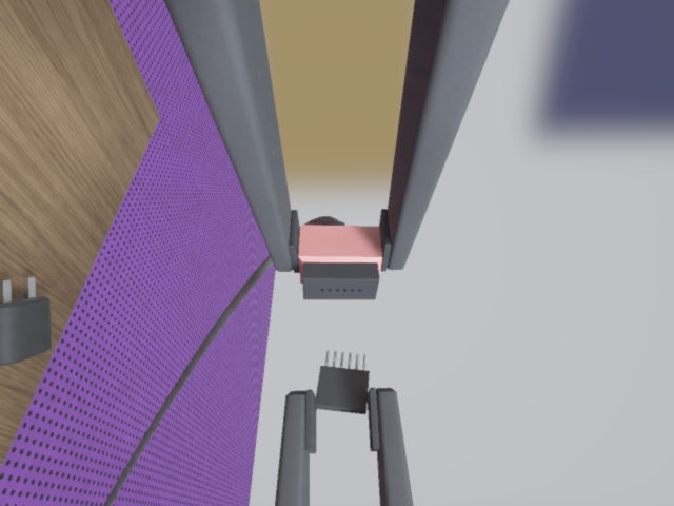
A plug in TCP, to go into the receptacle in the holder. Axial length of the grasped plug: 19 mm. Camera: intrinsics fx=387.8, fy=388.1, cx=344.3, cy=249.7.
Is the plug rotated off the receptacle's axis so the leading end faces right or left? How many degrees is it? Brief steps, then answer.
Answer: Leading end at [346, 352]
10 mm back along its center line: [343, 381]
If it were straight, that would be at [347, 381]
The difference has a component of 4.1 px left
At about 3.06 px/mm, that's 4.1 / 3.06 = 1.3 mm
Its tail end leans asin(1.3 / 10) = 7° that way, so its leading end points right
Answer: 7° right

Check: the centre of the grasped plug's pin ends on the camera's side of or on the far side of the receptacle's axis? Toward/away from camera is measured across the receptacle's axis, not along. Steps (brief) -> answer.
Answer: Leading end at [346, 352], receptacle at [340, 290]
Gap along the axis ≈ 15.5 mm
Pushed straight in, it lands at [345, 313]
Its miss has a component of 22.9 px away from the camera
Scale that way ≈ 1.52 px/mm
Offset = 22.9 / 1.52 = 15.1 mm
Answer: Far side

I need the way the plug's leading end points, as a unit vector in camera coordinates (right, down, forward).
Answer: [0.11, -0.76, 0.64]

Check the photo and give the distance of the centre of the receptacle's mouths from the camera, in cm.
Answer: 13.2 cm

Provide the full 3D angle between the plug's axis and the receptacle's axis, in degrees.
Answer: 8
